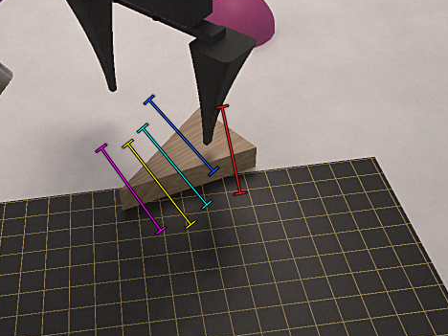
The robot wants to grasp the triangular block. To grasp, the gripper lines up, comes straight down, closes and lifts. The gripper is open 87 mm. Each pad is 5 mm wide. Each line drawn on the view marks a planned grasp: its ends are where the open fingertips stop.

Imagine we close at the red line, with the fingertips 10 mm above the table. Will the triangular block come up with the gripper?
No
